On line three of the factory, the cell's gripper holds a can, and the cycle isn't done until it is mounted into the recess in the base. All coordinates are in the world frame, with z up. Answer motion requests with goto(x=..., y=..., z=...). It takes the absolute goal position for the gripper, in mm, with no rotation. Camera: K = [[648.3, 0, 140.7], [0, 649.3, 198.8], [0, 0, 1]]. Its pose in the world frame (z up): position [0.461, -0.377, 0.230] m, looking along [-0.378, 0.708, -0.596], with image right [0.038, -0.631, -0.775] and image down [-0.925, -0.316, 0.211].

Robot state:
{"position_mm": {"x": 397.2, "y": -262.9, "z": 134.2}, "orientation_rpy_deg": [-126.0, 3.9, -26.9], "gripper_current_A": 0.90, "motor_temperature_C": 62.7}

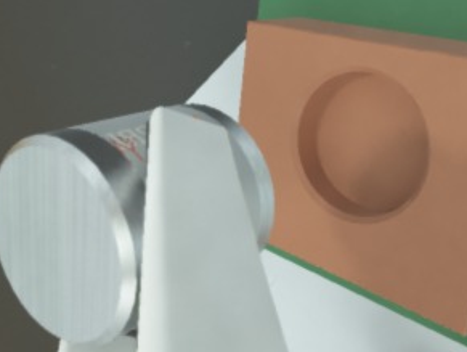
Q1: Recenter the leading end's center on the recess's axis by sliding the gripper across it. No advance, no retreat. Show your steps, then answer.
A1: Now at {"x": 397.2, "y": -262.9, "z": 134.2}
Move by {"x": -0.3, "y": 1.2, "z": 0.0}
x: 397.2 - 0.3 = 396.9
y: -262.9 + 1.2 = -261.7
z: 134.2 + 0.0 = 134.2
Final answer: goto(x=396.9, y=-261.7, z=134.2)
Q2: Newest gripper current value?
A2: 0.90 A
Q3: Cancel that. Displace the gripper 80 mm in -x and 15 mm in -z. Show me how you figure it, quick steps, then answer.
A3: Now at {"x": 397.2, "y": -262.9, "z": 134.2}
Move by {"x": -80.0, "y": 0.0, "z": -15.0}
x: 397.2 - 80.0 = 317.2
y: -262.9 + 0.0 = -262.9
z: 134.2 - 15.0 = 119.2
Final answer: goto(x=317.2, y=-262.9, z=119.2)
